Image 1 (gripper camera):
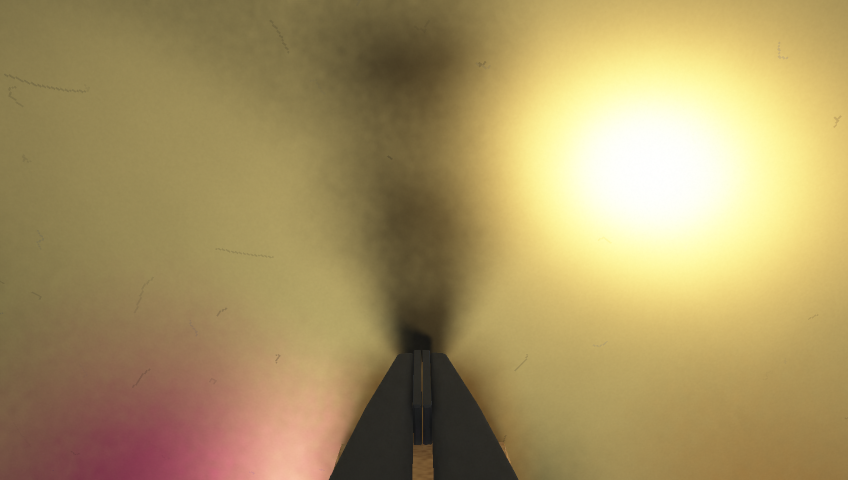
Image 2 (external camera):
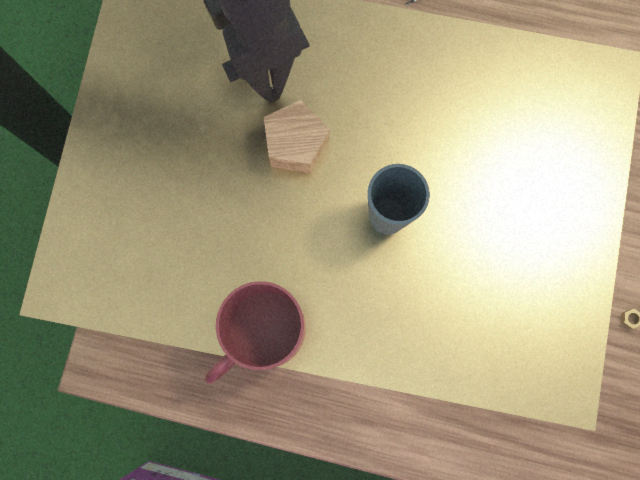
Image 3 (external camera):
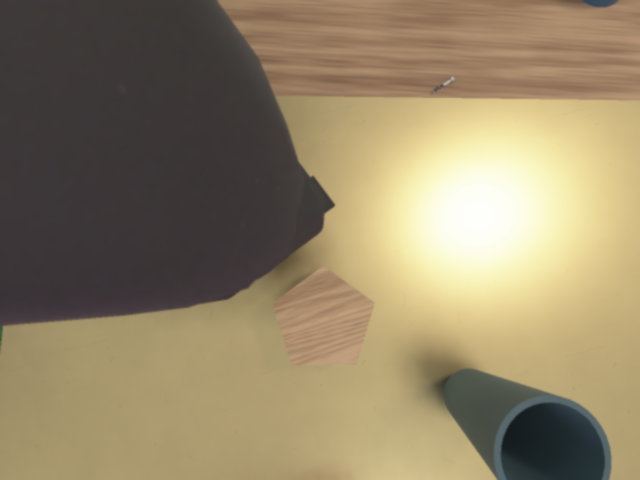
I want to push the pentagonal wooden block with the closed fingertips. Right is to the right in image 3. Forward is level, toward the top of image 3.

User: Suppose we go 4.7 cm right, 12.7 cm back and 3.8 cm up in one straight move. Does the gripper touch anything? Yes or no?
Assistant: Yes
